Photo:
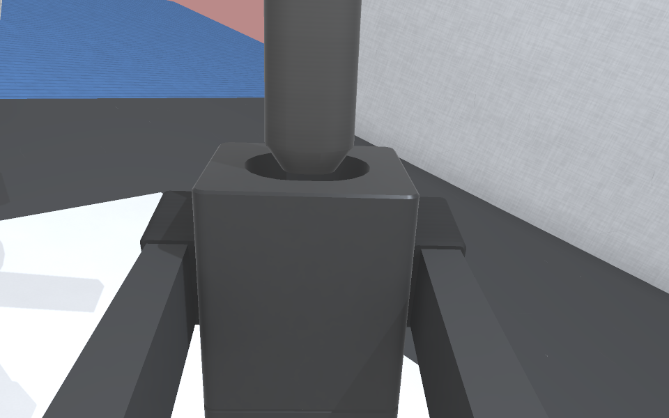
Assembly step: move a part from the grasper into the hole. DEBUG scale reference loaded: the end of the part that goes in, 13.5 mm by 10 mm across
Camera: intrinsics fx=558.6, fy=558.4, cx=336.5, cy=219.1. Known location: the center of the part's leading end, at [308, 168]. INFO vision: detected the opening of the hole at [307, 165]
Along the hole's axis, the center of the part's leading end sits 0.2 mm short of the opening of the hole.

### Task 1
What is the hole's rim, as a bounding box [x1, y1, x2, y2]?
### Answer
[244, 151, 369, 181]

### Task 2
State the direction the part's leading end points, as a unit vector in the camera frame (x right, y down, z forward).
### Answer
[-0.04, 0.93, 0.36]

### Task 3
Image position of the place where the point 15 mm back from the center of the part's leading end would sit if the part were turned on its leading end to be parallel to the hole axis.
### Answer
[311, 68]

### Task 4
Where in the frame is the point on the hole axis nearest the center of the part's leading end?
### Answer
[307, 164]

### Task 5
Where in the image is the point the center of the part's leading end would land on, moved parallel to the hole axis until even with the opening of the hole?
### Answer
[308, 169]

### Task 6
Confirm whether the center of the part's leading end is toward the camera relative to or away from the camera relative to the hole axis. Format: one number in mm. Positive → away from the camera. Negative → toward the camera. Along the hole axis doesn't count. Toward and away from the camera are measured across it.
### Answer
-2.6

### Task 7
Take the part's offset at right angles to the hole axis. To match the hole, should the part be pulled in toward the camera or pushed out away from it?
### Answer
Pushed out

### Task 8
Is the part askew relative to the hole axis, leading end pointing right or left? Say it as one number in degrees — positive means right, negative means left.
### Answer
-0.1

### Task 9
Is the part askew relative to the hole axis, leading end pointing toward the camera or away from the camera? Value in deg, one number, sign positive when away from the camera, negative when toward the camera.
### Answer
-0.2

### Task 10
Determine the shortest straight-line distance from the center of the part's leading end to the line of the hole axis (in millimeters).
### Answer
2.6 mm
